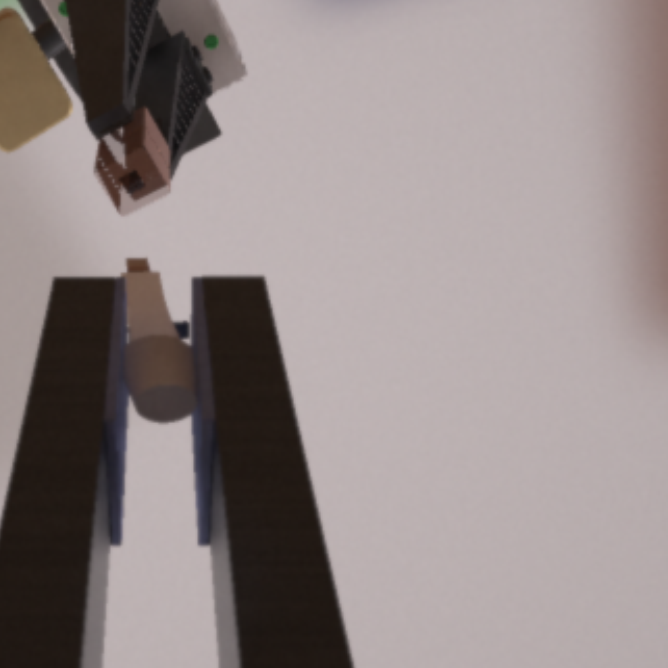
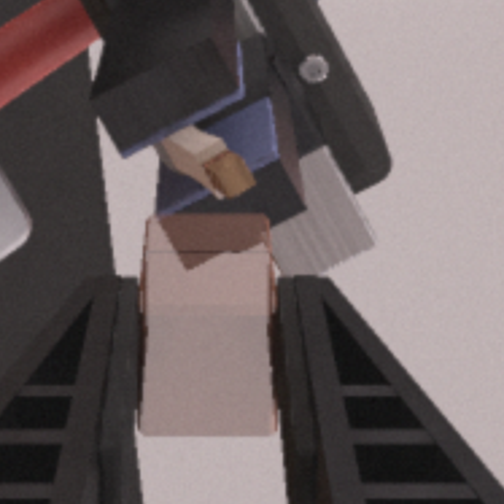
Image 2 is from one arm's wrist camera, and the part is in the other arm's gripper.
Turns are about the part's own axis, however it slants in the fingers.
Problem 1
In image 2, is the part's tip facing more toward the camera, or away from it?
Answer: Toward
